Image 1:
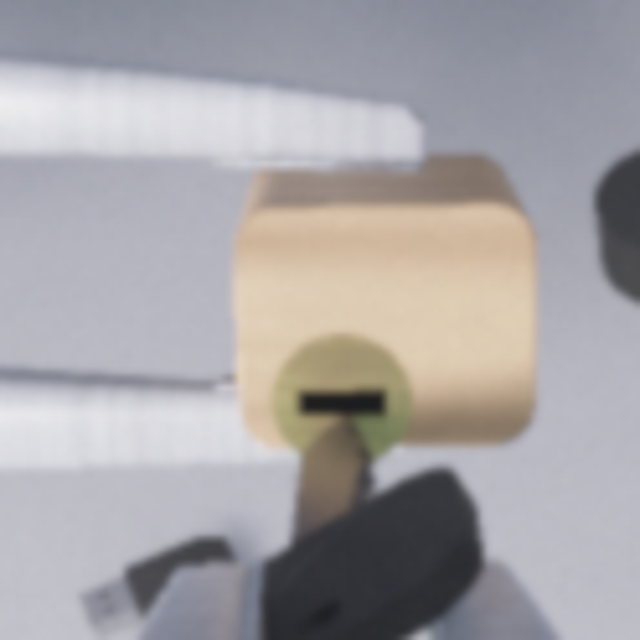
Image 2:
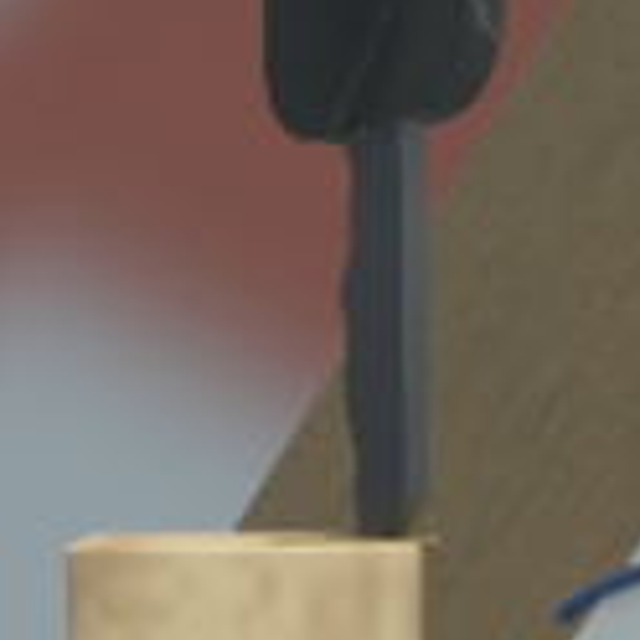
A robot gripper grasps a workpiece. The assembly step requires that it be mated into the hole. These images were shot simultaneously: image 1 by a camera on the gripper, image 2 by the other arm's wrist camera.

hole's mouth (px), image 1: (342, 402)
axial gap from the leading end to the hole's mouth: 0.2 mm
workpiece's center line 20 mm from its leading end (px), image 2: (379, 273)
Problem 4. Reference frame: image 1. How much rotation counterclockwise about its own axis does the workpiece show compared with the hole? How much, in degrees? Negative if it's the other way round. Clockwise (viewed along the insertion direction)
31.5
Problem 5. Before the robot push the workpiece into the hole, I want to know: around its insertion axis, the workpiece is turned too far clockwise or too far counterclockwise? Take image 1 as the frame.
Too far counterclockwise
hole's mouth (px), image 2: (342, 540)
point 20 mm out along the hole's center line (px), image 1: (341, 465)
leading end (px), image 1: (343, 430)
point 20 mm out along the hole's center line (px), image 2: (340, 276)
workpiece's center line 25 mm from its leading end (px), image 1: (338, 514)
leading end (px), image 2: (381, 538)
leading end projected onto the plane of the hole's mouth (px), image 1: (343, 429)
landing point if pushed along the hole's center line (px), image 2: (381, 540)
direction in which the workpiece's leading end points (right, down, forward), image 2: [0.01, 1.00, 0.08]
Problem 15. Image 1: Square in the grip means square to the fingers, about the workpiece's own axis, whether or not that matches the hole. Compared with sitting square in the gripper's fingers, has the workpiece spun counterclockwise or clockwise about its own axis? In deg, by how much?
counterclockwise, 31.5°
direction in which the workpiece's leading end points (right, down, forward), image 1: [0.03, -0.26, 0.96]
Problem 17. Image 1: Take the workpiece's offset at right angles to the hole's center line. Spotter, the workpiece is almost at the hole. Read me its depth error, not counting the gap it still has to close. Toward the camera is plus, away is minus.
-3.0 mm
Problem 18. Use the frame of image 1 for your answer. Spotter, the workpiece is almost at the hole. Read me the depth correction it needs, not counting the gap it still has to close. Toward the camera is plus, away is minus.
+3.0 mm
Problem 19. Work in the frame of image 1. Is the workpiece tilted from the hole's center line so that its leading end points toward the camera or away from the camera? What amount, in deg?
away, 0.2°
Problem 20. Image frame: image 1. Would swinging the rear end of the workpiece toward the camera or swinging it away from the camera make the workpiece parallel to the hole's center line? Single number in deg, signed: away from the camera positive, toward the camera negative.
0.2
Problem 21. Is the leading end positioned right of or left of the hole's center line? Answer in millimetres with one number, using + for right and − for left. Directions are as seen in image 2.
3.0
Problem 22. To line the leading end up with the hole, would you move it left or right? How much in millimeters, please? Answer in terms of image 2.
left, 3.0 mm
